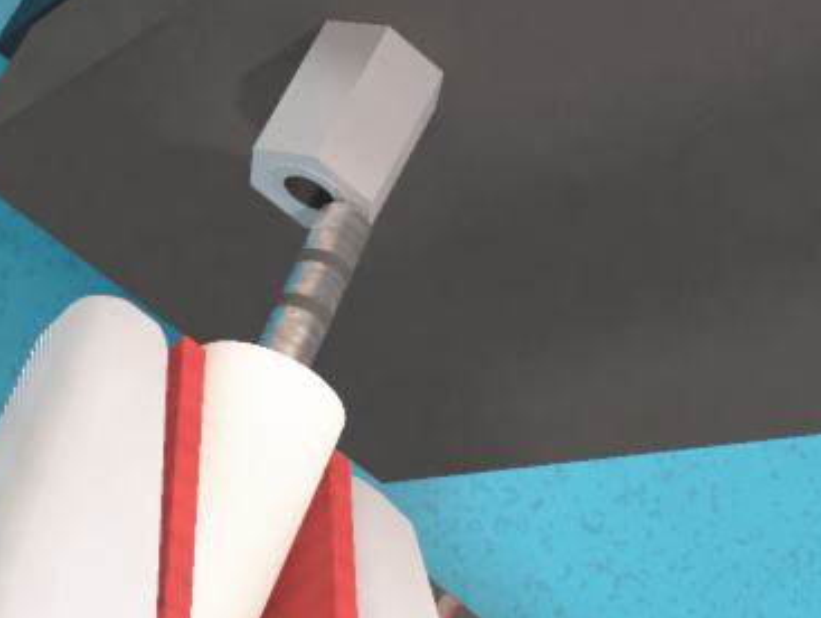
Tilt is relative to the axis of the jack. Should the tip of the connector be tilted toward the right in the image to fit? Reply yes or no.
yes
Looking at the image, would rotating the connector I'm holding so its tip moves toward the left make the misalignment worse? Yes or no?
Yes
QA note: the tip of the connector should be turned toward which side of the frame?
Right
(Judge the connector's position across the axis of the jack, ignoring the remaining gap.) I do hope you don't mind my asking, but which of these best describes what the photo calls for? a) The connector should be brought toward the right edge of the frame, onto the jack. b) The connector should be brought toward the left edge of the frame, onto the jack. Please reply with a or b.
b
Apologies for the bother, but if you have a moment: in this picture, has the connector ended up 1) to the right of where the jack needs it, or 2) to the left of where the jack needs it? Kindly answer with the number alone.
1
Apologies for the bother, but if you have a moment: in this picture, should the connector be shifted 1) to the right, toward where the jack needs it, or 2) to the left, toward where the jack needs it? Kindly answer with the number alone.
2
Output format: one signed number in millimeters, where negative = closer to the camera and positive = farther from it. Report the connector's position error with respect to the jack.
-0.7
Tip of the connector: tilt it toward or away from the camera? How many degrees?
Toward, 8°
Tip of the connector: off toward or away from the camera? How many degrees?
Away, 8°
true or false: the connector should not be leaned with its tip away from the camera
true
